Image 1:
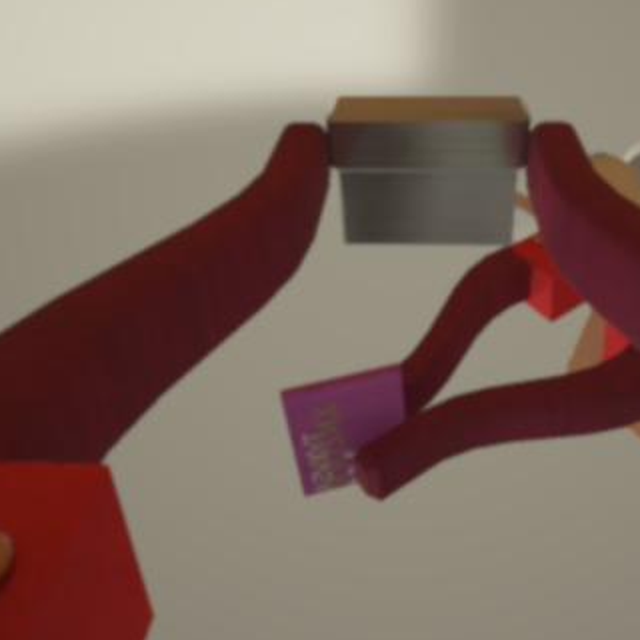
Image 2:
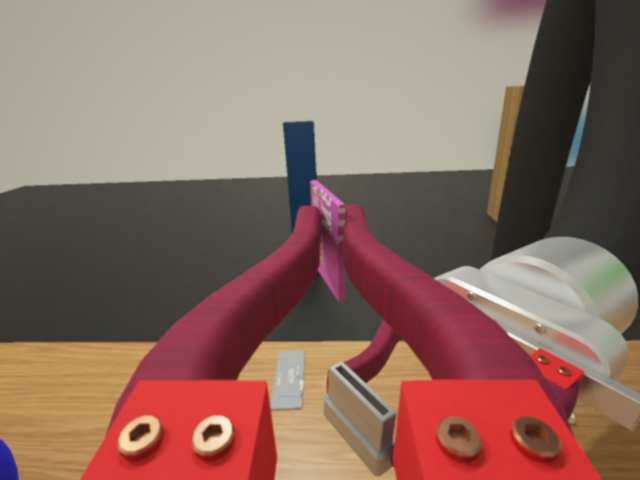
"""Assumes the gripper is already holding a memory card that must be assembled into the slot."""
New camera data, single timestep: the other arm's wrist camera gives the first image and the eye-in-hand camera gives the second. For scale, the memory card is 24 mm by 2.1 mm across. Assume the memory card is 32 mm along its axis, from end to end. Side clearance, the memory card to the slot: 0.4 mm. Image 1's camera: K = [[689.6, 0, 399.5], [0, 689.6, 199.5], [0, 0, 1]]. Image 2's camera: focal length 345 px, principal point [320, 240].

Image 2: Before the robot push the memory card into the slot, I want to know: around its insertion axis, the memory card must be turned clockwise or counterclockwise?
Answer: Counterclockwise

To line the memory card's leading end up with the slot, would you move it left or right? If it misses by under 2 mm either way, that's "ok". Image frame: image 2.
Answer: Right

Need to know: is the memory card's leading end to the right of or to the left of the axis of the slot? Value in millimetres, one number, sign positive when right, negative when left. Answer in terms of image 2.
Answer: -12.9

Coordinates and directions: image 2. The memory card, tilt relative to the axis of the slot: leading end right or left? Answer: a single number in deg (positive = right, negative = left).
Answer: 2.2

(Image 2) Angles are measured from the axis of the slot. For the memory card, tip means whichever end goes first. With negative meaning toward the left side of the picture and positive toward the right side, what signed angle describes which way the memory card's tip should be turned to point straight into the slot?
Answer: -2.2°

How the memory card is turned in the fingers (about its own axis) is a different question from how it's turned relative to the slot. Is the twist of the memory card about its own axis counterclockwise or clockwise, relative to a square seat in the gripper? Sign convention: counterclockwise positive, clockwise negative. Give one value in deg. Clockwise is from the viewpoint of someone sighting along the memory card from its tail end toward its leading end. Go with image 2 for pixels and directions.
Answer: 20.4

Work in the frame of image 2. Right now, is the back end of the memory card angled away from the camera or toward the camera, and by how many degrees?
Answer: Toward the camera, 5.7 degrees

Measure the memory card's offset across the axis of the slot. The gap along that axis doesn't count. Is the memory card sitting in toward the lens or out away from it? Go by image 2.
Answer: out

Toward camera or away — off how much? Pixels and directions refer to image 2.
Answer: 11.5 mm away from the camera.
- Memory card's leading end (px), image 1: [340, 379]
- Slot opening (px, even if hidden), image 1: [427, 236]
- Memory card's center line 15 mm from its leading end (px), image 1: [348, 429]
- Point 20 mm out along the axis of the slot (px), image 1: [427, 330]
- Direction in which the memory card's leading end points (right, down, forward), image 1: [-0.07, -0.84, -0.54]
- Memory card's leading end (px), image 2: [328, 281]
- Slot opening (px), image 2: [360, 387]
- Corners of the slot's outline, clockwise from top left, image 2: [334, 368], [341, 364], [389, 410], [383, 415]
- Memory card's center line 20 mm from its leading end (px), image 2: [327, 227]
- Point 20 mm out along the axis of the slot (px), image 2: [364, 339]
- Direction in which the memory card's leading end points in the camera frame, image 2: [0.03, 0.89, 0.45]
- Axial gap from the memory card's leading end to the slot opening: 34.1 mm
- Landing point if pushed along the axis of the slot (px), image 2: [325, 361]
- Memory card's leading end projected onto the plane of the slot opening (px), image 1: [329, 229]
